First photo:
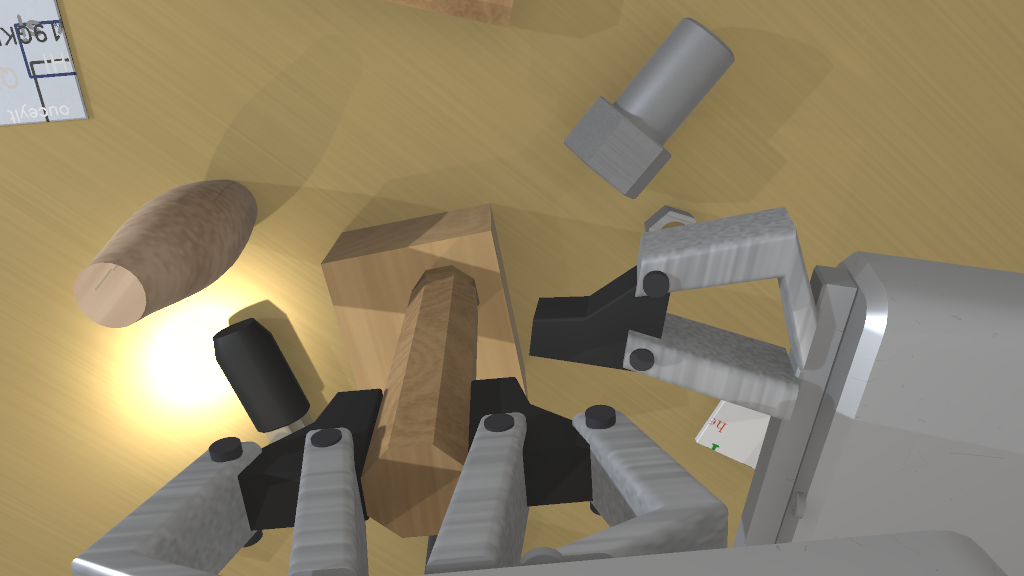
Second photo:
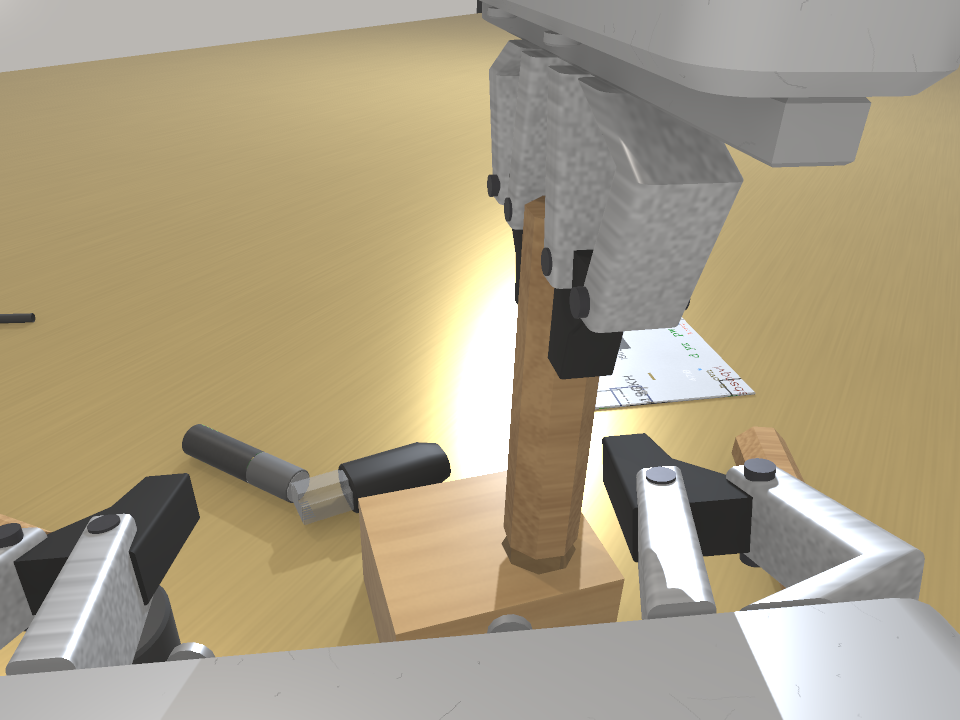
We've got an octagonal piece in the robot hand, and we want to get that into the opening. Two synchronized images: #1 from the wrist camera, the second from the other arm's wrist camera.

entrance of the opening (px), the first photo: (445, 297)
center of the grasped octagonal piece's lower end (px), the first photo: (444, 303)
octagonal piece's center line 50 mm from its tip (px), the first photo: (429, 404)
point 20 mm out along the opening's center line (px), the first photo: (441, 329)
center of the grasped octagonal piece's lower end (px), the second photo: (540, 532)
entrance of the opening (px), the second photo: (538, 546)
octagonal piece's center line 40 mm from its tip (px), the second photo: (555, 383)
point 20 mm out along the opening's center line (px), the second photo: (545, 478)
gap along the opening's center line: 4.2 mm
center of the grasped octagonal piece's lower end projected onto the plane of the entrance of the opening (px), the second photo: (538, 546)
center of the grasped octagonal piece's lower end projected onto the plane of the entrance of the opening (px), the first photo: (445, 296)
